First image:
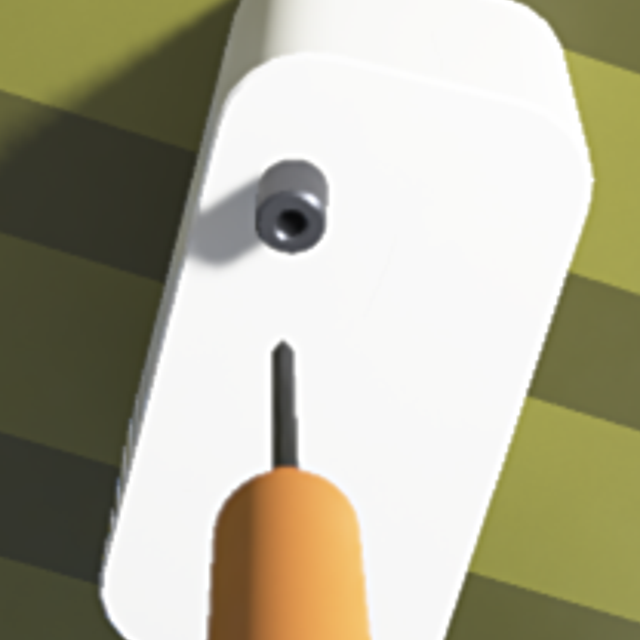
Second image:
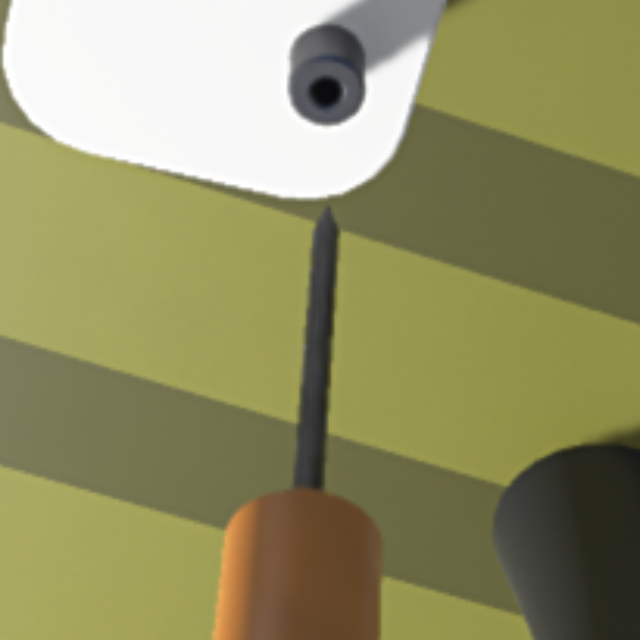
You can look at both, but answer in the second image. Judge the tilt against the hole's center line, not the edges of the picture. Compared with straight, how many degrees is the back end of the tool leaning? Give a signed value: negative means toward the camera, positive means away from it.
+10°
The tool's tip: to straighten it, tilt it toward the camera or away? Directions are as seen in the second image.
Away, by 10°.
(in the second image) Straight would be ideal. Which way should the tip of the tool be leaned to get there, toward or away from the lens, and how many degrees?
Away from the lens, 10°
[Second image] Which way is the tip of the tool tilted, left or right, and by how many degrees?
Right, 3 degrees
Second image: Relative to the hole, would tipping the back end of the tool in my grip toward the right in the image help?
Yes
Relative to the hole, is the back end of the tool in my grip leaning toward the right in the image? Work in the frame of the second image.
No
